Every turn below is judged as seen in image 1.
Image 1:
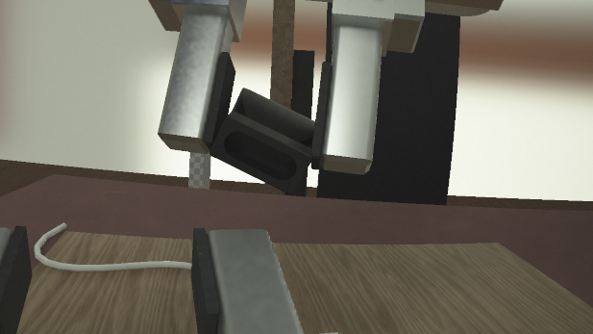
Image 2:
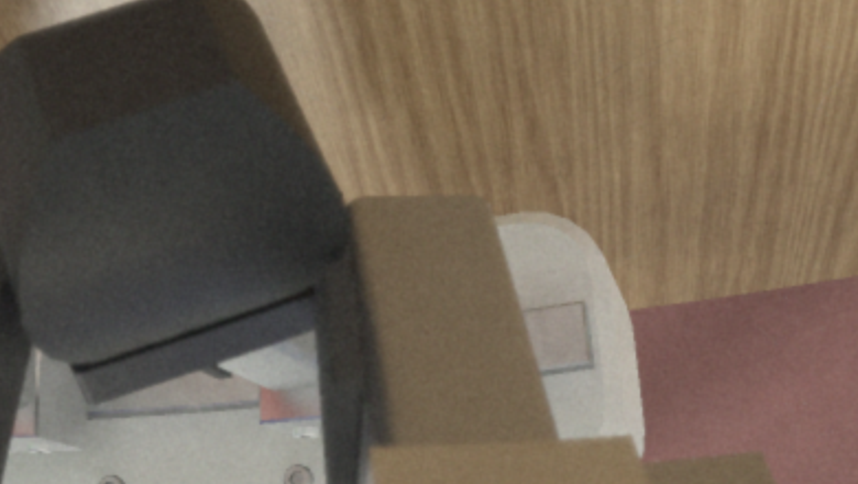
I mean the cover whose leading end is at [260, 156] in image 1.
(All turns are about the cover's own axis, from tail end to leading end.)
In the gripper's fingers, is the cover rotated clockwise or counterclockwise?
clockwise

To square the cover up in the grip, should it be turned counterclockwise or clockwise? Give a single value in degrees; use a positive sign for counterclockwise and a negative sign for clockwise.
20

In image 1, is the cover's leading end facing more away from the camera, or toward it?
toward
